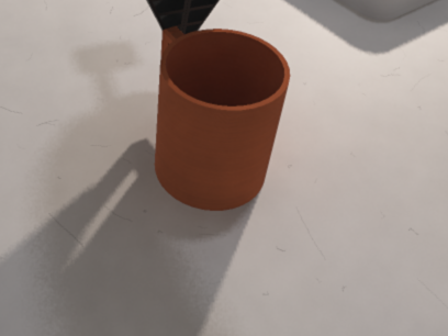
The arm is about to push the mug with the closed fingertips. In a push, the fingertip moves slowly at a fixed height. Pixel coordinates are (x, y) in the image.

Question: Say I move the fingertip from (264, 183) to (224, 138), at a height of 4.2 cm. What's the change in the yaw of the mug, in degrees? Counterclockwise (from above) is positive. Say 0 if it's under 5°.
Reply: 0
